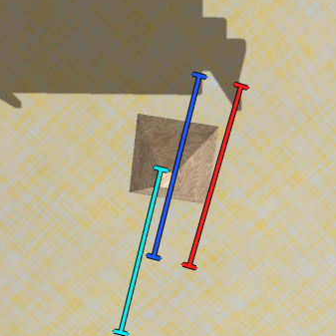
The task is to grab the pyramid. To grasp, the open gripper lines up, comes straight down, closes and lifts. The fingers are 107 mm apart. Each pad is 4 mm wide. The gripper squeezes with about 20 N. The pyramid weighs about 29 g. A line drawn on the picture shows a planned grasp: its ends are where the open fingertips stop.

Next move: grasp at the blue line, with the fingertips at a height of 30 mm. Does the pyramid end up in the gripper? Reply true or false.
true
